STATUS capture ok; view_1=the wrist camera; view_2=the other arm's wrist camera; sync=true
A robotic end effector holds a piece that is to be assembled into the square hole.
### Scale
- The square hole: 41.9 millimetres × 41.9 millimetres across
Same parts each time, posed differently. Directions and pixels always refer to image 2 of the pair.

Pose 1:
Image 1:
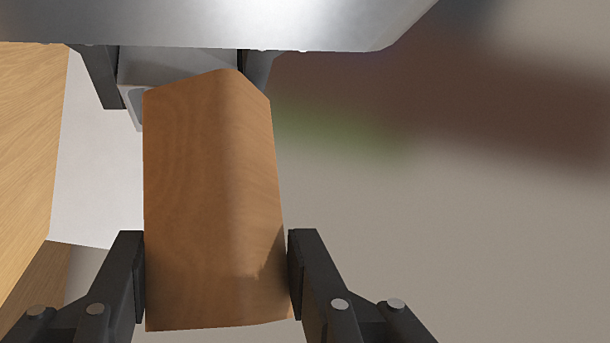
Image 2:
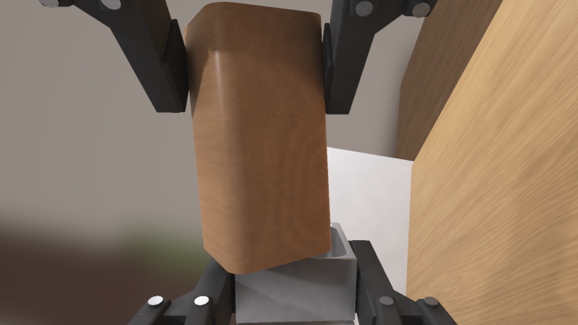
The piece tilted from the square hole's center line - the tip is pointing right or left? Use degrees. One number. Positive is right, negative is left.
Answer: 4
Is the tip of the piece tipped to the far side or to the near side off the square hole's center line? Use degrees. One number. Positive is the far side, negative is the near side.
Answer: -2
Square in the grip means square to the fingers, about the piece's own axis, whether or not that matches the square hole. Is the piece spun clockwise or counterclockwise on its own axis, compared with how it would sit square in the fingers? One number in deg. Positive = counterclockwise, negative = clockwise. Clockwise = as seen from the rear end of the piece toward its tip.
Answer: 27
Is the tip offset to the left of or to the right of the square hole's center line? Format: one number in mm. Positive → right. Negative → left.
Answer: -12.1
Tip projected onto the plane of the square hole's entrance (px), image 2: [265, 254]
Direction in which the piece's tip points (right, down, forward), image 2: [0.05, 0.99, 0.13]
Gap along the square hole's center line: 3.2 mm

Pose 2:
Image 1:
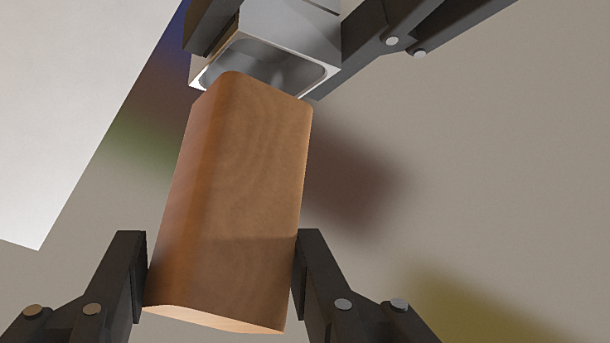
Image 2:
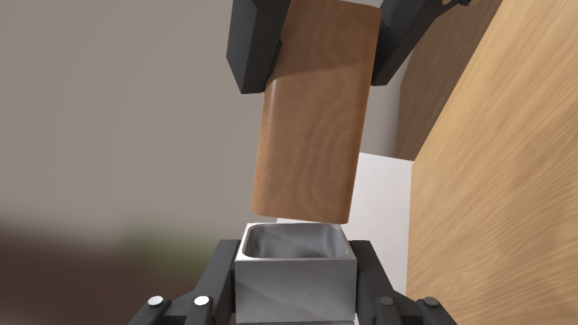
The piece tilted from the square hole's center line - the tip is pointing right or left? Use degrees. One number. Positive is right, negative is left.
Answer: -7
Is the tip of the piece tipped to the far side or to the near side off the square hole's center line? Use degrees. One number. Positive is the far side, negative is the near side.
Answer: 0
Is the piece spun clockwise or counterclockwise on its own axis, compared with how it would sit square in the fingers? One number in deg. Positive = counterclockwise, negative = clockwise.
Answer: -25
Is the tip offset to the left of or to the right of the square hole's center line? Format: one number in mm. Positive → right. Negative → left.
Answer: 1.4
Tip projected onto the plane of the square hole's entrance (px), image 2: [298, 234]
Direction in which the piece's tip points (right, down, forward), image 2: [-0.14, 0.98, 0.15]
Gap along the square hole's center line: 13.1 mm

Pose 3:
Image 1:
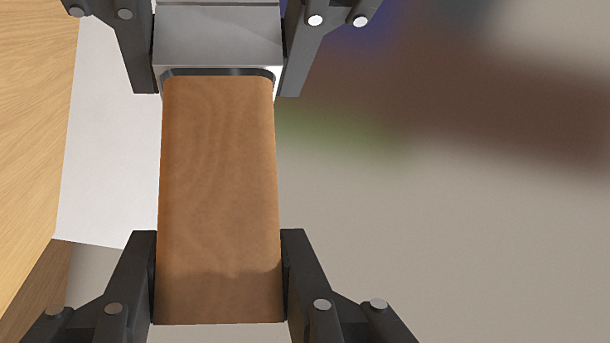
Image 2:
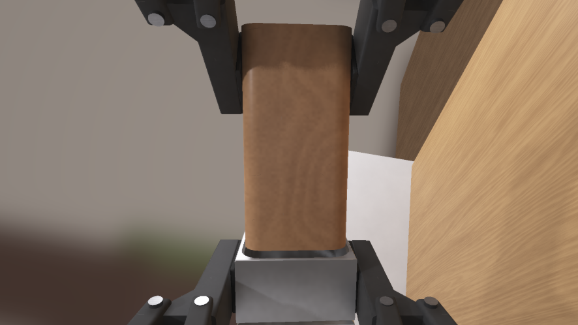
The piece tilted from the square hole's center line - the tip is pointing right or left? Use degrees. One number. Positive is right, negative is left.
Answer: 0
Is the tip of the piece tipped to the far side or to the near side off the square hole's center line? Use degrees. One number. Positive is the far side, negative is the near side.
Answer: 0
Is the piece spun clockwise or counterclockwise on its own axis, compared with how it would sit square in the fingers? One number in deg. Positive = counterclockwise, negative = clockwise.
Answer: 0
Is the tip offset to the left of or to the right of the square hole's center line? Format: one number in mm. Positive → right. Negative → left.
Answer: 0.0
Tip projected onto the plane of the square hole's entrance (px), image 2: [294, 238]
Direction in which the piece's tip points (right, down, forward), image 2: [-0.01, 0.99, 0.17]
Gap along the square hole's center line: 2.4 mm

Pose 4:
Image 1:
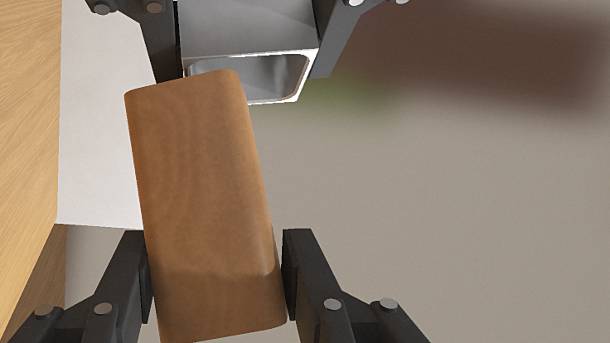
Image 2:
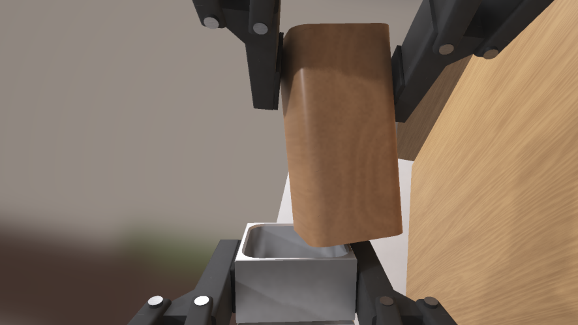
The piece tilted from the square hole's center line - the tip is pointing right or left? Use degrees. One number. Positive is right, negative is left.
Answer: 6
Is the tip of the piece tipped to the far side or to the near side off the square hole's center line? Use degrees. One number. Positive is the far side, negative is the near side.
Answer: -4
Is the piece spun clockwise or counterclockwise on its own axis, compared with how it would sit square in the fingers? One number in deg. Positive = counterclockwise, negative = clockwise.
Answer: 10
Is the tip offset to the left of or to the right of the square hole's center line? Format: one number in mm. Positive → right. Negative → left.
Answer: 22.3
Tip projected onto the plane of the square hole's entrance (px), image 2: [344, 237]
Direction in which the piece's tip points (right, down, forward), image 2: [0.09, 0.99, 0.09]
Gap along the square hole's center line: 3.4 mm

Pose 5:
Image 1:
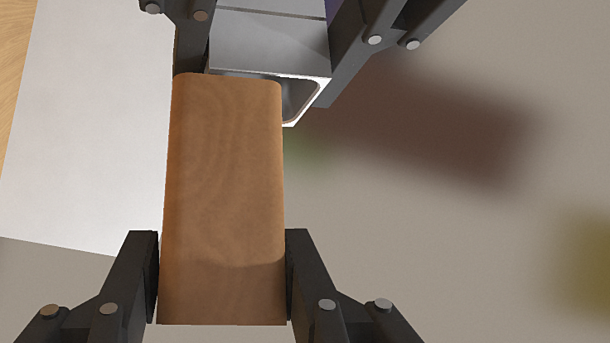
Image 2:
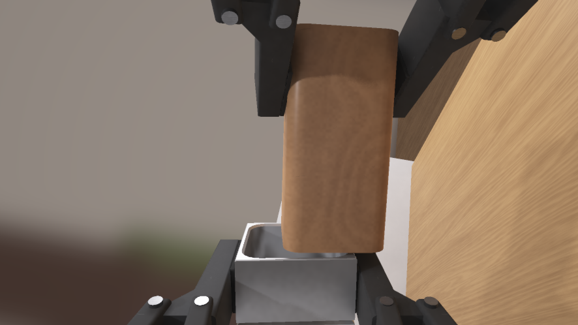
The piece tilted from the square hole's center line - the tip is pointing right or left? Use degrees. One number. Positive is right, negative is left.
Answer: -1
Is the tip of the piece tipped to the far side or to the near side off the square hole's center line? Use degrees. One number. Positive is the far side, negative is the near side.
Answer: -1
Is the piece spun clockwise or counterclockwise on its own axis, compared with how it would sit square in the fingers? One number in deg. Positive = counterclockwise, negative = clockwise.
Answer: -7
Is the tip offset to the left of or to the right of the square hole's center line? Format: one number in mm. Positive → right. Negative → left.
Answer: 14.8
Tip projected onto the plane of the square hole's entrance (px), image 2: [328, 239]
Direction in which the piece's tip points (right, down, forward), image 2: [-0.04, 0.99, 0.15]
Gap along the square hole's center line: 1.7 mm
